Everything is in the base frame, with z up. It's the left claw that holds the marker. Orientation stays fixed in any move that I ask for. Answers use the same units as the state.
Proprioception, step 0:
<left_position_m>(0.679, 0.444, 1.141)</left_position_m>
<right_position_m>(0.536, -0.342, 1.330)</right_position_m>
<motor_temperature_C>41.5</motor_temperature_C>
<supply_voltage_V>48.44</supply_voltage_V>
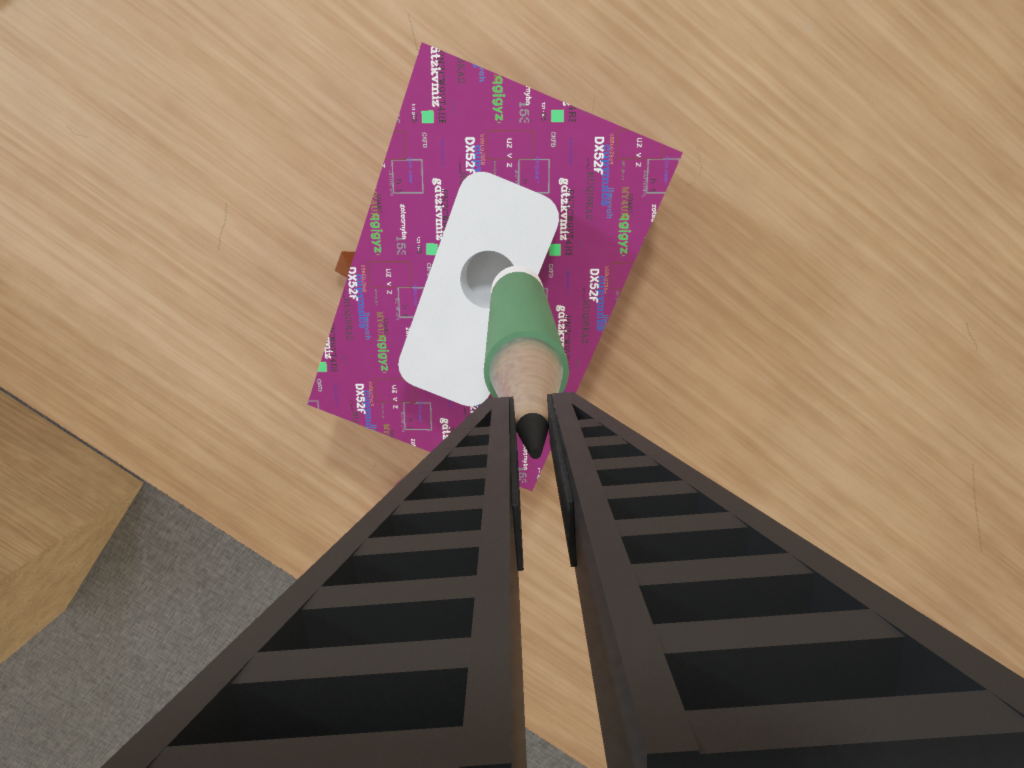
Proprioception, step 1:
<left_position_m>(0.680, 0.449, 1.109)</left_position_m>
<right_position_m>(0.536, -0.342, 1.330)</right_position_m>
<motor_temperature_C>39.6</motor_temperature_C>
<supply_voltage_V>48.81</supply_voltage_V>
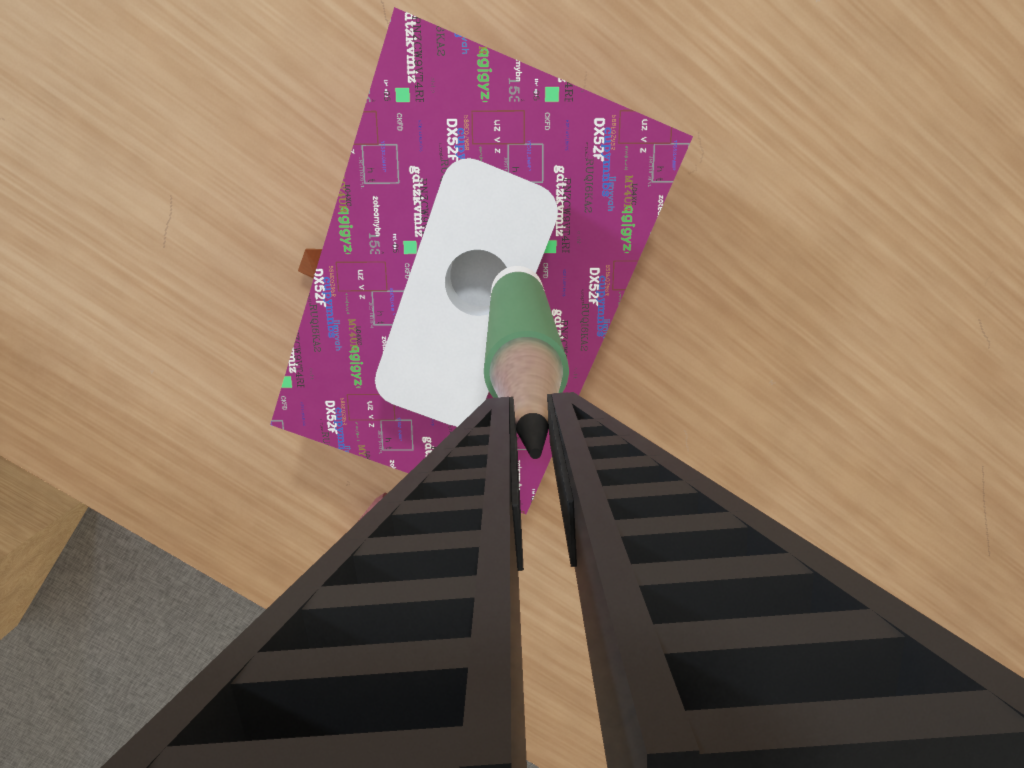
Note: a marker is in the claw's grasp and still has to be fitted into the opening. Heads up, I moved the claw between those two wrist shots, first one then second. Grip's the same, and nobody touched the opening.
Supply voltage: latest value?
48.81 V
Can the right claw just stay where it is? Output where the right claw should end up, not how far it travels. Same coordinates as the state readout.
(0.536, -0.342, 1.330)
